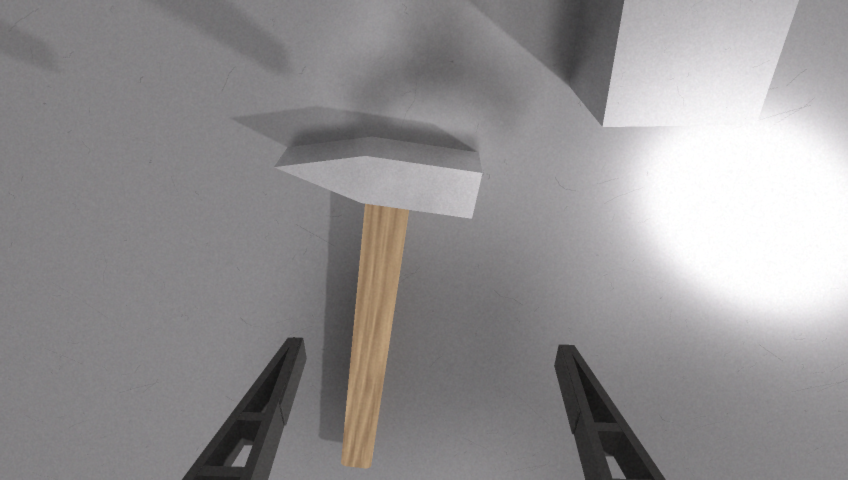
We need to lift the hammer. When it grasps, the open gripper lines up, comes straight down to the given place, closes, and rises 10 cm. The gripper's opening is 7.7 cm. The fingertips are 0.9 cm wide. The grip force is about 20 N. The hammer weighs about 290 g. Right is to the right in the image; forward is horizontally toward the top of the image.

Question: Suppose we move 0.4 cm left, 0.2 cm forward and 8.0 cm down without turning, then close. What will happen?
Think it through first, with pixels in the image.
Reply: Open fingertips: (337, 213) and (511, 217)
Their height above the table: 1.9 cm
Way in: clear.
The fingers overlap it by 0.3 cm from their tips.
They only catch its edge, so the first finger pushes it aside.
Answer: A finger catches its edge, and pushes it aside.

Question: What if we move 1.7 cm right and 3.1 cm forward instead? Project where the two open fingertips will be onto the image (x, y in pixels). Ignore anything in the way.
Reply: (351, 266) and (635, 273)

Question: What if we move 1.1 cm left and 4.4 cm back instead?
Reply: (291, 437) and (507, 443)
